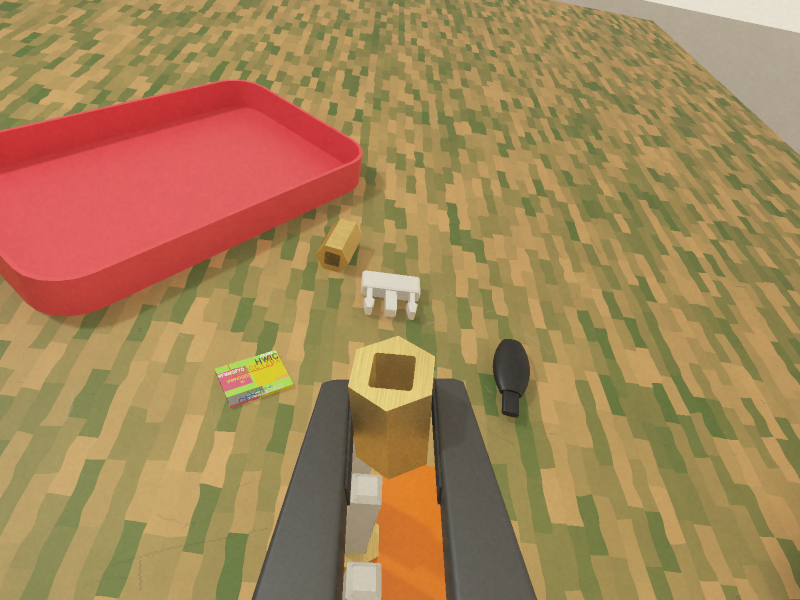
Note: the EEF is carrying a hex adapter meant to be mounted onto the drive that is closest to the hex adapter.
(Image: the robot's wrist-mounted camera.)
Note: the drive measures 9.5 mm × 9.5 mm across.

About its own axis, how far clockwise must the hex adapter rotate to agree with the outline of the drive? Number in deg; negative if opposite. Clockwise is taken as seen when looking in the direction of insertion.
-8

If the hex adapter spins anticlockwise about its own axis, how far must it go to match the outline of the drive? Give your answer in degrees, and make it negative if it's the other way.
8

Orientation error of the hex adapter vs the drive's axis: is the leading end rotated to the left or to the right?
right

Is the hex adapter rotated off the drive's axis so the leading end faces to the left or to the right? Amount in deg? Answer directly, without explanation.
right, 9°

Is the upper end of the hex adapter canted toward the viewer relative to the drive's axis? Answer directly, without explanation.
yes

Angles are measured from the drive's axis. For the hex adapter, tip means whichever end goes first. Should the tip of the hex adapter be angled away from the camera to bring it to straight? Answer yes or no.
no

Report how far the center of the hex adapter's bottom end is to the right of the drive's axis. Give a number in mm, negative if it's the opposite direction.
3.6

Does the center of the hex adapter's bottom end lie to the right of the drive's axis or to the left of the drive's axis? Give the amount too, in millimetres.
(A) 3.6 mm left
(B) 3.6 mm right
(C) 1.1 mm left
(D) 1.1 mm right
B

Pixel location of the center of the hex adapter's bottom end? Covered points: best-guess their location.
(393, 442)

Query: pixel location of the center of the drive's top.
(367, 486)

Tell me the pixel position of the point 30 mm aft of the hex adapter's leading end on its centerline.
(392, 374)

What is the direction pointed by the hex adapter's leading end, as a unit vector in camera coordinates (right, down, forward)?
[0.00, 0.71, 0.70]

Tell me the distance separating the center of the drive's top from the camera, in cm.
17.2 cm

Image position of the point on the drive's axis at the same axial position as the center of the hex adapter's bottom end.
(380, 438)

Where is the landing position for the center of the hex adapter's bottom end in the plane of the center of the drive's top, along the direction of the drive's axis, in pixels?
(378, 490)

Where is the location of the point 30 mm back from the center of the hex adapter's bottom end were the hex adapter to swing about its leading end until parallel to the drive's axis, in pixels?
(415, 373)
